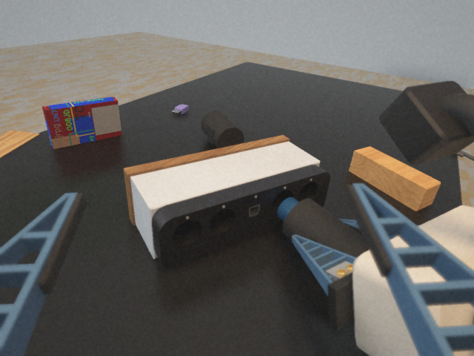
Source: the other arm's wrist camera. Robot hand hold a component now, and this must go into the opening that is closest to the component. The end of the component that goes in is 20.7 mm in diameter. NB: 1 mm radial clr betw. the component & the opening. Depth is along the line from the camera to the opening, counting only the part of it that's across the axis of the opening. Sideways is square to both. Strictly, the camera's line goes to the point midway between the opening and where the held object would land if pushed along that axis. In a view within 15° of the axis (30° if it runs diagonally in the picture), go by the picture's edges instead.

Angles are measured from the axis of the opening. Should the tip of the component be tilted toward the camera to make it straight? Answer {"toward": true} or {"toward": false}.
{"toward": false}
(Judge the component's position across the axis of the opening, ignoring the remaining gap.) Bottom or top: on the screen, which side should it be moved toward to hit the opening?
top
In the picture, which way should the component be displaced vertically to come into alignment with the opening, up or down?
Up
